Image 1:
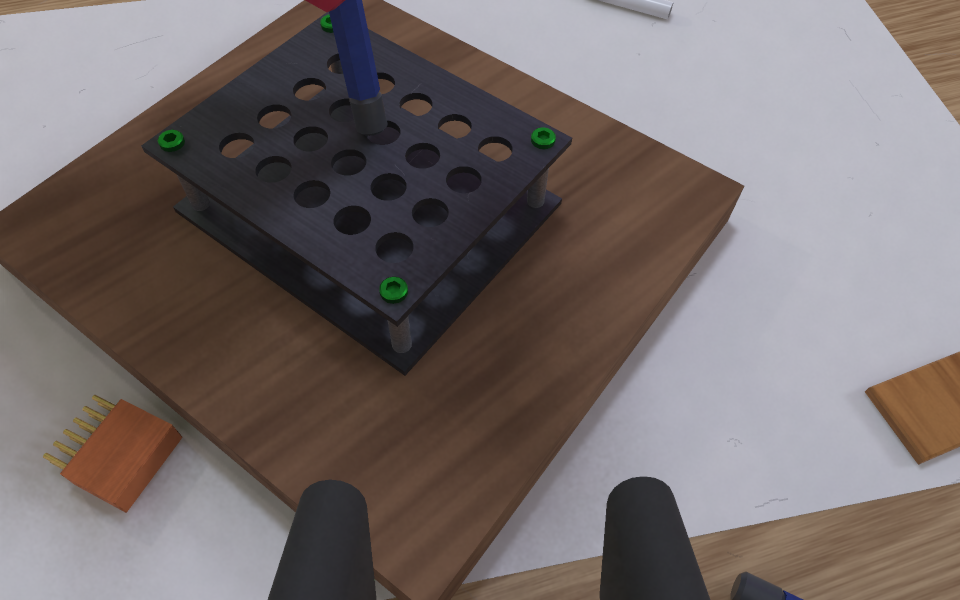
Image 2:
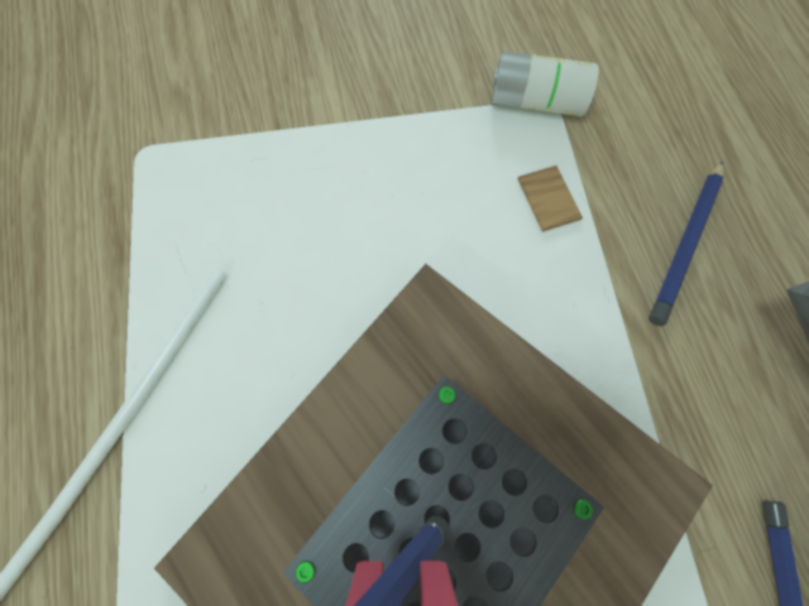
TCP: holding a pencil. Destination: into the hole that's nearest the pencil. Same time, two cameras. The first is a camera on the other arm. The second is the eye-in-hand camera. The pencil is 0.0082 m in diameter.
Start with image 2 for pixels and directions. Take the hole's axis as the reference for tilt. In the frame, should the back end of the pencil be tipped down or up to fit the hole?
up
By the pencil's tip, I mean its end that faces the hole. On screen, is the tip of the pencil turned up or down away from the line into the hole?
up
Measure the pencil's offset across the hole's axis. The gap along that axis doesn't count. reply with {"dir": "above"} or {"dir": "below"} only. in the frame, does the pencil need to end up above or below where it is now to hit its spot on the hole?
{"dir": "above"}
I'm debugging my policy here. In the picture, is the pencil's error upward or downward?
Downward
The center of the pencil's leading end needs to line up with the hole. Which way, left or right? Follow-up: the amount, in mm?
Left, 0.1 mm
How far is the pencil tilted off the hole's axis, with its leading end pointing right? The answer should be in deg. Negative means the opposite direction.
+17
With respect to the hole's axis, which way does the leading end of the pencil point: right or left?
Right
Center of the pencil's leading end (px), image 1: (372, 129)
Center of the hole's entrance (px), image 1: (383, 132)
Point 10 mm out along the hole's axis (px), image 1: (379, 103)
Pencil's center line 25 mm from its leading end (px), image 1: (351, 34)
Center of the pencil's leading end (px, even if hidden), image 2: (437, 528)
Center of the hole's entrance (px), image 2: (436, 519)
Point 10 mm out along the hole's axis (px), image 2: (439, 524)
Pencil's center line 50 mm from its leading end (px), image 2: (390, 589)
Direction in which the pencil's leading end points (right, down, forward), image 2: [0.29, 0.19, 0.94]
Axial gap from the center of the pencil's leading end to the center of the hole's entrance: 1.1 mm
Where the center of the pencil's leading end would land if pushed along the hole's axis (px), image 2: (437, 527)
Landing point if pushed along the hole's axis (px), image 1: (373, 133)
